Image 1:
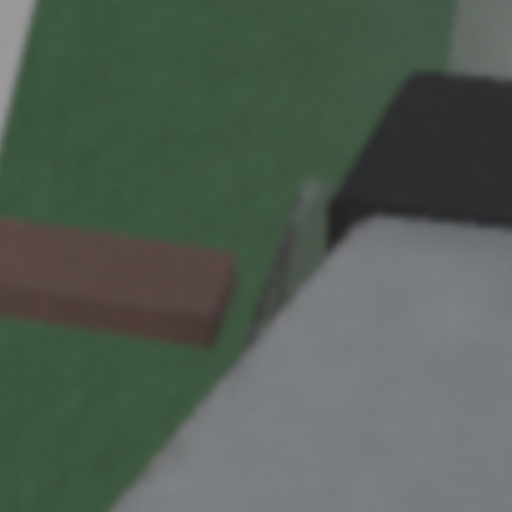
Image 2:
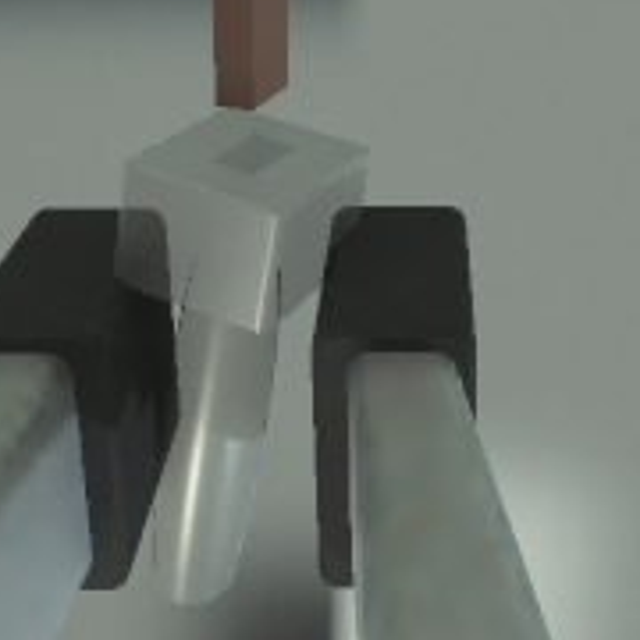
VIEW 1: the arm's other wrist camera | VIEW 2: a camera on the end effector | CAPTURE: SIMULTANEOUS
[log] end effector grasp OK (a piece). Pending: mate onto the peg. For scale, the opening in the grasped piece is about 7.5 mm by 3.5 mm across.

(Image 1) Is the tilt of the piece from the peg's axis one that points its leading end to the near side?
Yes
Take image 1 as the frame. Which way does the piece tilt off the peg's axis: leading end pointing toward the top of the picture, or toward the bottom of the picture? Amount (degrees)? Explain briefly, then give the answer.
Leading end at (265, 319)
10 mm back along its center line: (406, 357)
If it were straight, that would be at (409, 340)
The difference has a component of 17.6 px toward the bottom of the picture
At about 14.89 px/mm, that's 17.6 / 14.89 = 1.2 mm
Its tail end leans asin(1.2 / 10) = 7° that way, so its leading end points toward the top of the picture
Answer: Up, 7°
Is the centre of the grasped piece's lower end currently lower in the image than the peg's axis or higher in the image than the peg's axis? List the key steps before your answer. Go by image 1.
Leading end at (265, 319), peg at (224, 300)
Gap along the axis ≈ 3.6 mm
Pushed straight on, it lands at (214, 311)
Its miss has a component of 12.3 px toward the bottom of the picture
Scale that way ≈ 14.64 px/mm
Offset = 12.3 / 14.64 = 0.8 mm
Answer: Lower
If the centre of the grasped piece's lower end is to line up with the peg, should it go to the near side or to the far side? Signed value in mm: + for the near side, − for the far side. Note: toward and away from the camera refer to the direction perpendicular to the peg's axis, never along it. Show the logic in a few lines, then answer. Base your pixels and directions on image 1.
Image 1: leading end at (265, 319), peg at (224, 300)
Image 2: leading end at (254, 154), peg at (252, 95)
Let g be the gap along the axis, d the offset away from image 1's camera, and s the offset downward in image 1
s ≈ 0.8 mm
In image 1 it looks 3.0 mm out along the axis: 0.97 g + 0.22 d = 3.0
In image 2 it looks 4.2 mm out along the axis: 0.96 g - 0.27 d + 0.1 s = 4.2
Solving: g = 3.6 mm, d = -2.4 mm
Answer: -2.4
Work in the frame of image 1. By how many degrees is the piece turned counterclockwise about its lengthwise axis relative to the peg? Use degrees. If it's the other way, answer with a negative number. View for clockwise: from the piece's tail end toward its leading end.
3
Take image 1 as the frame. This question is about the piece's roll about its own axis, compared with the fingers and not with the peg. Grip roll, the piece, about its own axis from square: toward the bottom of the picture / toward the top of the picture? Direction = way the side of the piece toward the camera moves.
Down
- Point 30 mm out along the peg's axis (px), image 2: (256, 450)
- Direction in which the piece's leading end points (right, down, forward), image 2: [0.18, -0.90, -0.41]
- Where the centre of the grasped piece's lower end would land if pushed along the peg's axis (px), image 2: (254, 106)
